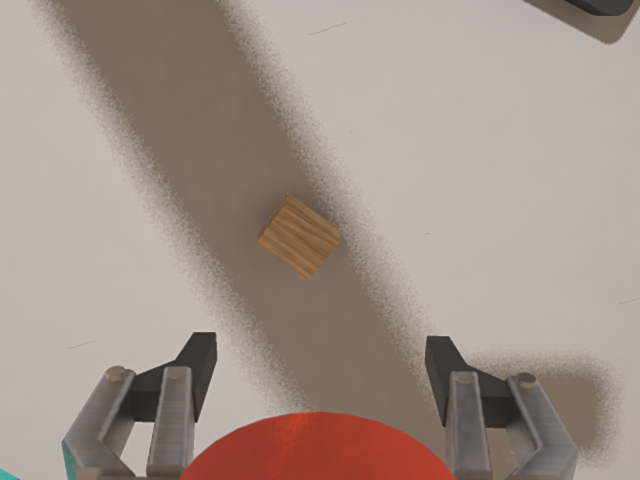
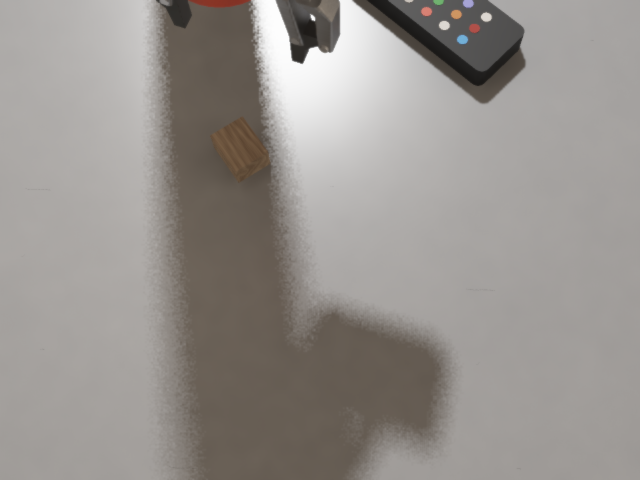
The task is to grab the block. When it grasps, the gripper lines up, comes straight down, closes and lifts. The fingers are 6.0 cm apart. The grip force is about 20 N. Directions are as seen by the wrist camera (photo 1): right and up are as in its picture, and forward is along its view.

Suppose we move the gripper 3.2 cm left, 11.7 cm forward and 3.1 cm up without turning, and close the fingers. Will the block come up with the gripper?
No.

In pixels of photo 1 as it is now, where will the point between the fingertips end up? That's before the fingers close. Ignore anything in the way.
(254, 239)
